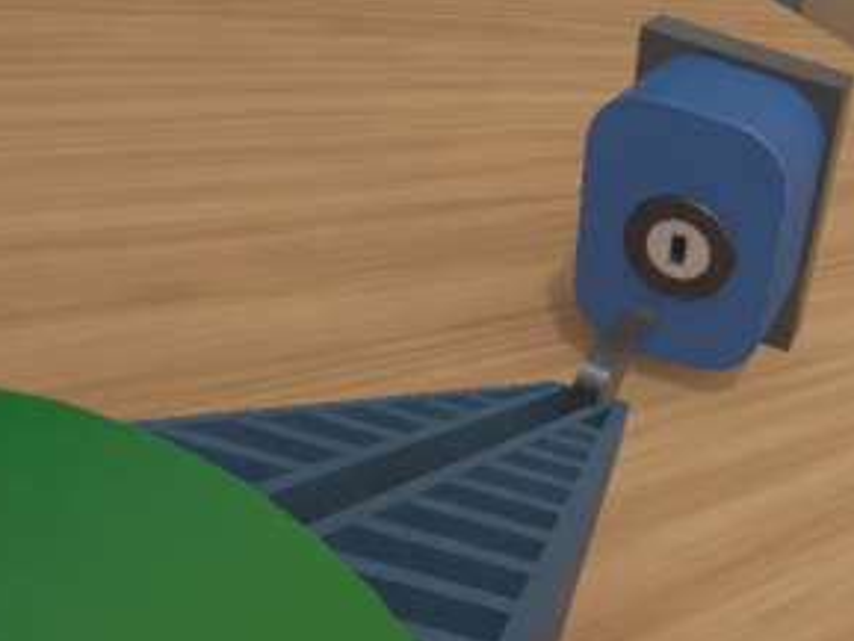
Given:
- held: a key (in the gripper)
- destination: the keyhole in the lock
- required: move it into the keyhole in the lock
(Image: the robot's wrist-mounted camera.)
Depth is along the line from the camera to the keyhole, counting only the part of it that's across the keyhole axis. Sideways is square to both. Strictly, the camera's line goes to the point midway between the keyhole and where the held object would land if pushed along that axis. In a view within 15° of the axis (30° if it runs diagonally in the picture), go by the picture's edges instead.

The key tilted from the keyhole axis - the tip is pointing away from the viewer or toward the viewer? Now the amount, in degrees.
7 degrees away

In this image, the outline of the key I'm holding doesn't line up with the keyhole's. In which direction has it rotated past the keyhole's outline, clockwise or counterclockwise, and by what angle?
Clockwise, 12°.

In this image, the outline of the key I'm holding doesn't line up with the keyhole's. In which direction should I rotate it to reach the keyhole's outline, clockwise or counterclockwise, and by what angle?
Counterclockwise, 12°.

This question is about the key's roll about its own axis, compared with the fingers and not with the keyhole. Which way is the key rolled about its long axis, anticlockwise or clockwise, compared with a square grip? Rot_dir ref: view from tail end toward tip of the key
clockwise
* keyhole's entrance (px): (678,249)
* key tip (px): (654,307)
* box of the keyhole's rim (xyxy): [668, 232, 688, 266]
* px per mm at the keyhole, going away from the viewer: 4.4
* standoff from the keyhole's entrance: 21 mm
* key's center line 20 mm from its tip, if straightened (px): (610,363)
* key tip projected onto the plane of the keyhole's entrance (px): (693,258)
